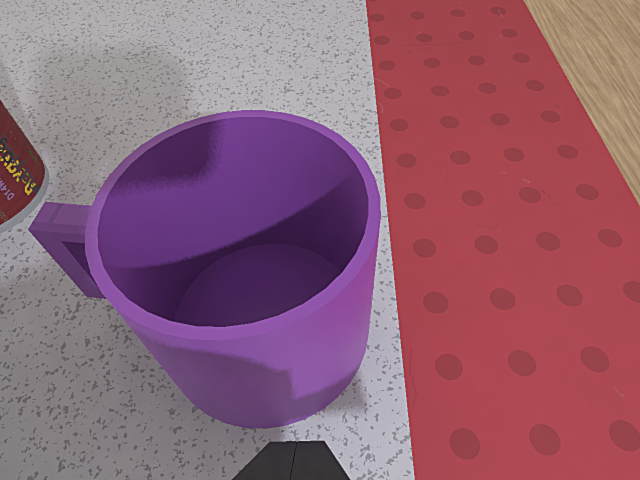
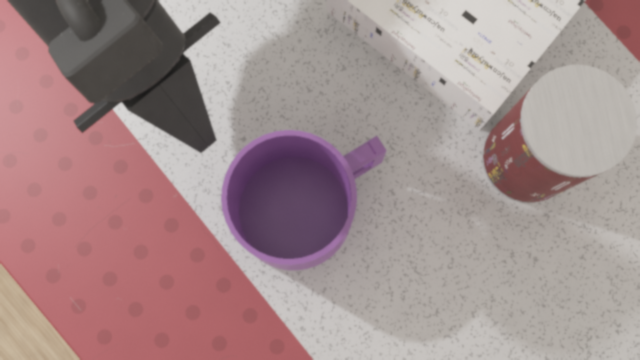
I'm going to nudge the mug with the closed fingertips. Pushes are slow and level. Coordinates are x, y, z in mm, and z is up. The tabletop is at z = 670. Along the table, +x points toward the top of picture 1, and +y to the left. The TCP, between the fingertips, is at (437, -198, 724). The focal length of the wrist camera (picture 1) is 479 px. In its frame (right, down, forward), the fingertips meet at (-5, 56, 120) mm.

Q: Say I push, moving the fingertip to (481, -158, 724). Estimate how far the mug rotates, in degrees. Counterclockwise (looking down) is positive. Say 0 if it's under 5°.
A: -23
